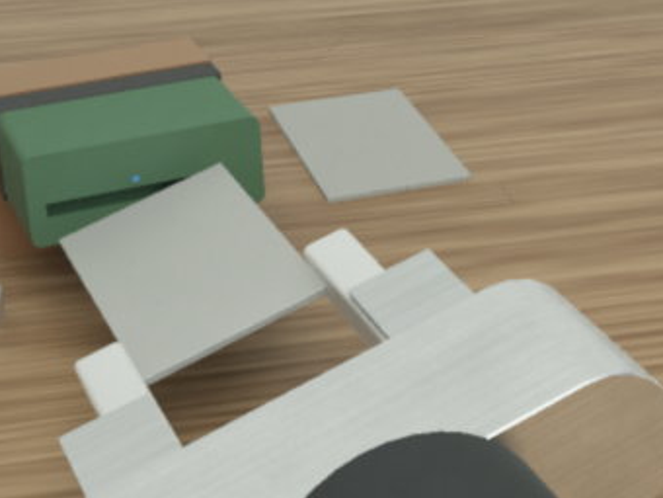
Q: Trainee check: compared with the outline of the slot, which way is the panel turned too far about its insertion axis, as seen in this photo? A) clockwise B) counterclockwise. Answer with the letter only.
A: B

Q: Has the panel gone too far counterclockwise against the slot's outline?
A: Yes
